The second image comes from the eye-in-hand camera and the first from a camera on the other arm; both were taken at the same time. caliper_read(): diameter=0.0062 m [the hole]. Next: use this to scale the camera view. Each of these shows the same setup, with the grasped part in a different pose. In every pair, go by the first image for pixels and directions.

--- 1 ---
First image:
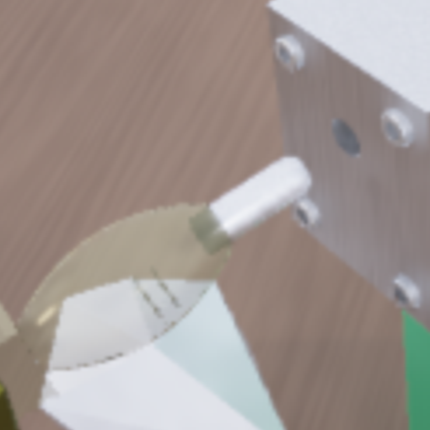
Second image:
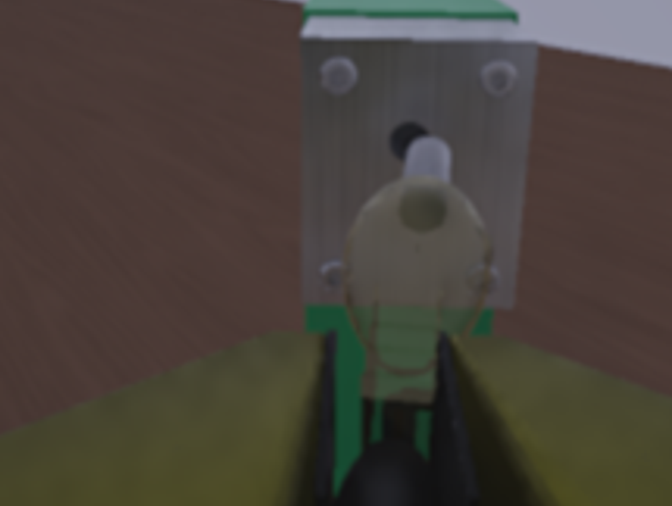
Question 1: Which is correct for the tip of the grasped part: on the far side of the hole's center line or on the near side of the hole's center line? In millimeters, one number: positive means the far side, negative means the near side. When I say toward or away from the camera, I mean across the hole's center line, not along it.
-2.4

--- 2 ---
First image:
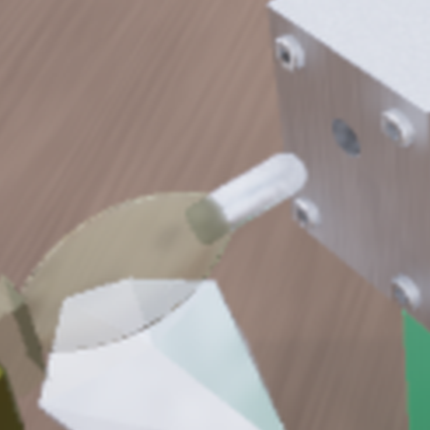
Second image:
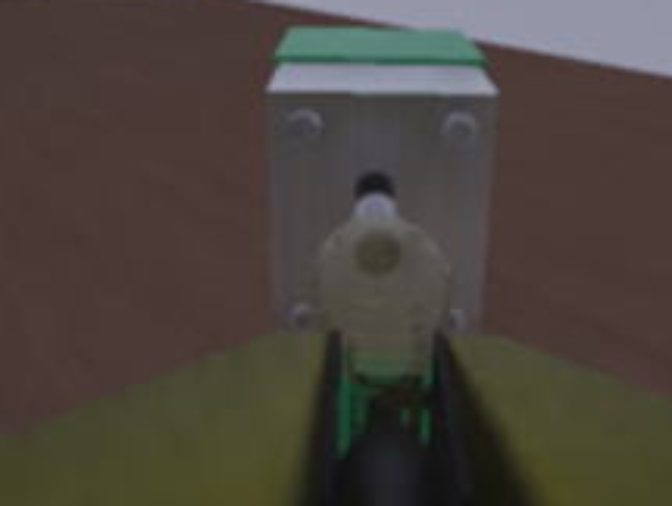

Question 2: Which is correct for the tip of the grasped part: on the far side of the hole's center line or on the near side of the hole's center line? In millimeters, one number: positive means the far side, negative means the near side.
0.0
